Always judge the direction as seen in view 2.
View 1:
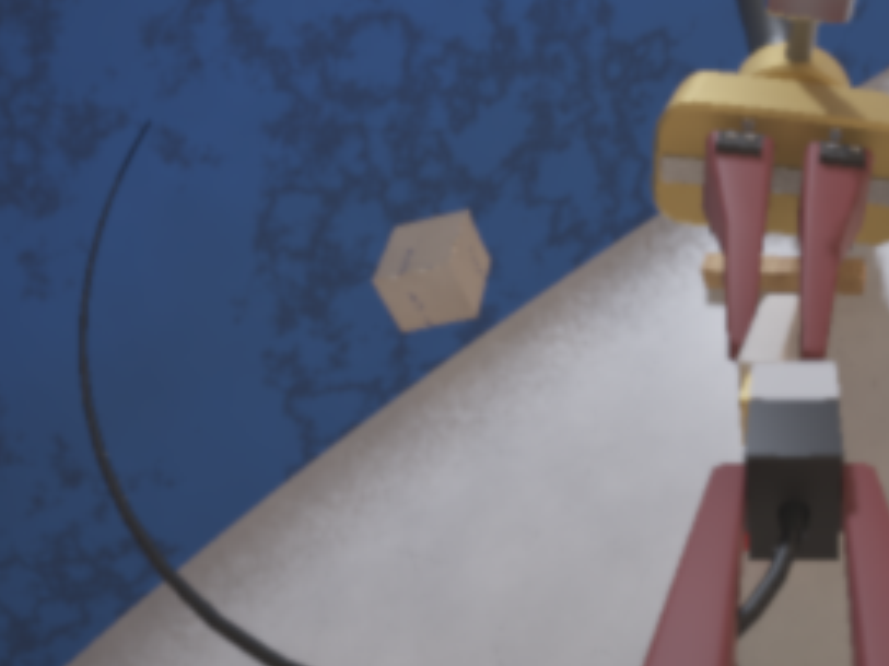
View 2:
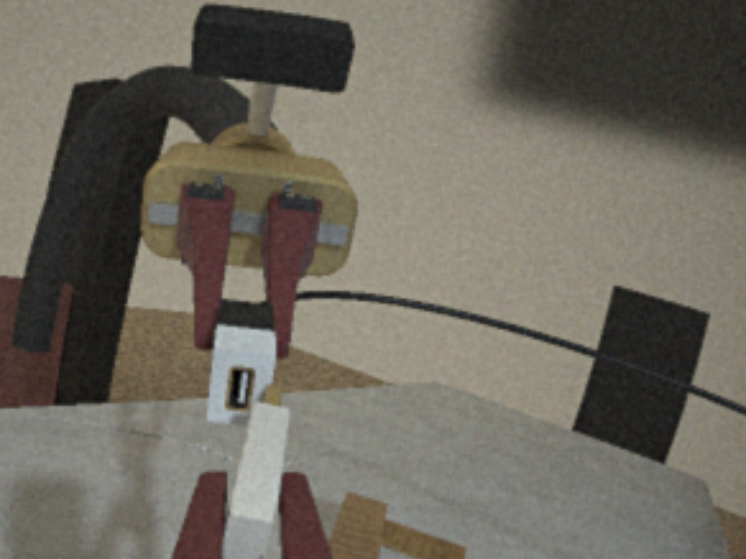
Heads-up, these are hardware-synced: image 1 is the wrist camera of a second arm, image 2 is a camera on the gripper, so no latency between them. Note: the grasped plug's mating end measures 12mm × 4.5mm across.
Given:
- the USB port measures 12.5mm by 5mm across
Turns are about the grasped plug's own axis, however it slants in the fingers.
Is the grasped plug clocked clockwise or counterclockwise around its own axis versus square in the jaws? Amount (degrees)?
Clockwise, 9.0°
